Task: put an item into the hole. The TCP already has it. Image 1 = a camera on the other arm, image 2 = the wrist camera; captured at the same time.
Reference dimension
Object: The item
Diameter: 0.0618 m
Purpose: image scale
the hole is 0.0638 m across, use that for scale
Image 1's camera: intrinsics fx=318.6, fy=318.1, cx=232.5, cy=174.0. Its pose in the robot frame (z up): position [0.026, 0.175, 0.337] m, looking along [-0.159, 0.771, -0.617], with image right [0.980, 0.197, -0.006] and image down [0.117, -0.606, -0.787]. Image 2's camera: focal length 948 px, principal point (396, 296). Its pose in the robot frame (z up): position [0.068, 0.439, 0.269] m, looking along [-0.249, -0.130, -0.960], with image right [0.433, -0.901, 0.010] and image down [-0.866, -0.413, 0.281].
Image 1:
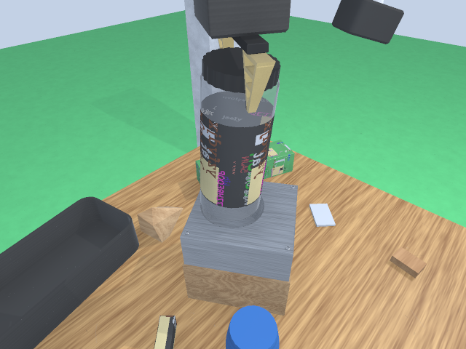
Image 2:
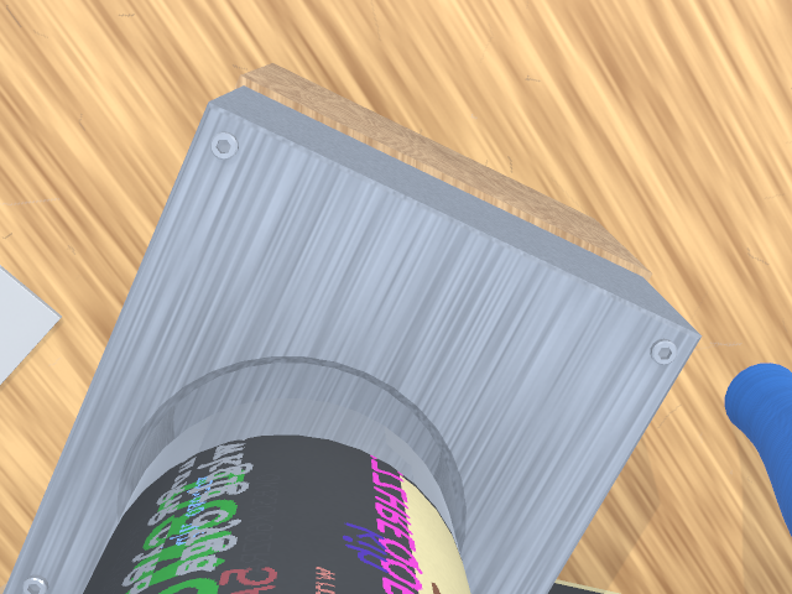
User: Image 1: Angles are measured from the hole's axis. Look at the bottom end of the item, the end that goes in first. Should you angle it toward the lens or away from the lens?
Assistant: toward
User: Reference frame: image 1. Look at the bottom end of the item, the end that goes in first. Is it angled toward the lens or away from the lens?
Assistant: away
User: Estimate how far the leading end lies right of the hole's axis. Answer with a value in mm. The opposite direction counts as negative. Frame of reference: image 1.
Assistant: -2.5
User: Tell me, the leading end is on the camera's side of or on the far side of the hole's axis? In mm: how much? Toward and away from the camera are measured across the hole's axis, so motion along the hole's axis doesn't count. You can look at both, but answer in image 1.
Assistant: Camera's side, 0.6 mm
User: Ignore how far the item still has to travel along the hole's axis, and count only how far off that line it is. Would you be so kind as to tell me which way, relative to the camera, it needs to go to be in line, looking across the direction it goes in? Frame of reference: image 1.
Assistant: Away from the camera
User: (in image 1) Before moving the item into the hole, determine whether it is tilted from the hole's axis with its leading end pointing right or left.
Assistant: Left
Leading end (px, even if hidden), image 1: (229, 200)
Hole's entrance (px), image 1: (232, 204)
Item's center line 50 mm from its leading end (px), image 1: (233, 162)
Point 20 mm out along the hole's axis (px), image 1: (232, 190)
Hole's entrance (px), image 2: (292, 520)
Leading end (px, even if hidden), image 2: (289, 550)
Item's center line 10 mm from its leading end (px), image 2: (286, 577)
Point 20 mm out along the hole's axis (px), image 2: (281, 578)
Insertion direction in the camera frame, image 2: [-0.01, -0.28, 0.96]
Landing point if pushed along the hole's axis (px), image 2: (292, 532)
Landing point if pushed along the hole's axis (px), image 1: (229, 204)
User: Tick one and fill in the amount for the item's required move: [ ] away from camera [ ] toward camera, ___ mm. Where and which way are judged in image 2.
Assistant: Toward camera, 2.6 mm
